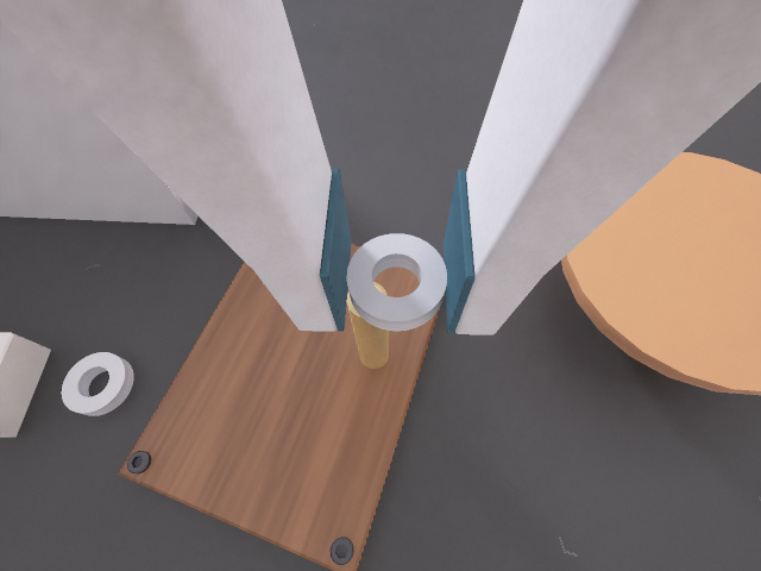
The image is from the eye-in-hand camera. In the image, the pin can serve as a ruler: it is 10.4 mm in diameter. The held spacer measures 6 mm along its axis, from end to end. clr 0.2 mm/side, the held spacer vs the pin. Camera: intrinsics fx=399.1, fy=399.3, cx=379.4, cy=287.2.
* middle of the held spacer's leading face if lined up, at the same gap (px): (364, 280)
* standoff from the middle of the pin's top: 9 mm
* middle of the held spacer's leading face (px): (396, 287)
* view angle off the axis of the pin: 27°
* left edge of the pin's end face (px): (350, 298)

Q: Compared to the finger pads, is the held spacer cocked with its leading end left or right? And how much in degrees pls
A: 0°

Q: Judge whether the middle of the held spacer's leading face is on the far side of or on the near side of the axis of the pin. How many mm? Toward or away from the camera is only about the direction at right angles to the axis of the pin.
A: near side, 2 mm
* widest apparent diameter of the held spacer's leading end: 95 px
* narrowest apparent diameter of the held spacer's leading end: 84 px

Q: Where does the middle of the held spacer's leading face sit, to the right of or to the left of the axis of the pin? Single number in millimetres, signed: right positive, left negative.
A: 7

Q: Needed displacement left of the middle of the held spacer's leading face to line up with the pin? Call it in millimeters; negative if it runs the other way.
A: 7
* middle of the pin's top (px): (366, 297)
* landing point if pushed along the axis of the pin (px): (396, 303)

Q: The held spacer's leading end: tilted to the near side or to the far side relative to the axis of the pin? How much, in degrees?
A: 0°
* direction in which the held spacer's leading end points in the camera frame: [0.03, 0.46, 0.89]
